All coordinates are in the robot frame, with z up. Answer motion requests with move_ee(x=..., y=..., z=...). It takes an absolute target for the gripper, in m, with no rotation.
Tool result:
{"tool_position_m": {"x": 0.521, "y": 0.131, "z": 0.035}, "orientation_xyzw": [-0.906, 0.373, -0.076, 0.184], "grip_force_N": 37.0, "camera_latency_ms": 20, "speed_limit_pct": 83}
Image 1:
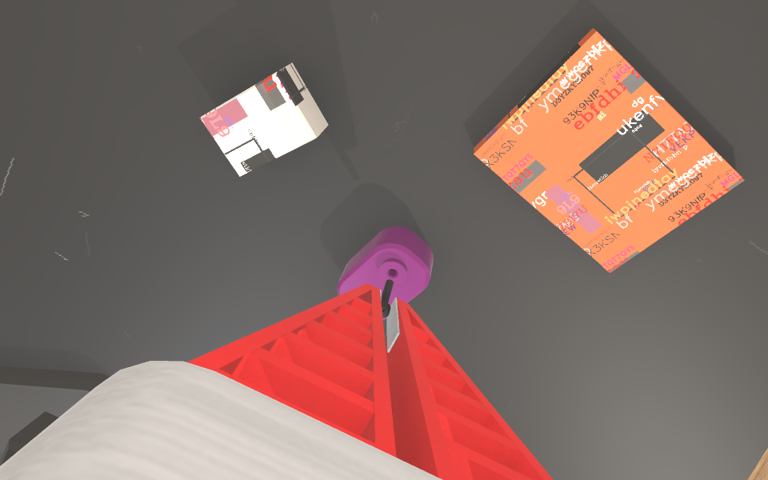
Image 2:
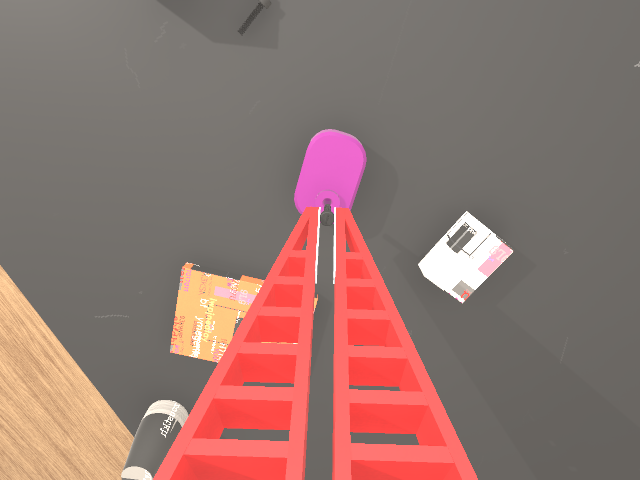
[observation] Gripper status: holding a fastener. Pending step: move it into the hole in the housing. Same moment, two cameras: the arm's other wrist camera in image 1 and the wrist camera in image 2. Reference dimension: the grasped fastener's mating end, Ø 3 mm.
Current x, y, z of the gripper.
{"x": 0.521, "y": 0.131, "z": 0.035}

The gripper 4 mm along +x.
move_ee(x=0.525, y=0.131, z=0.035)

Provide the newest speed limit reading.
83%
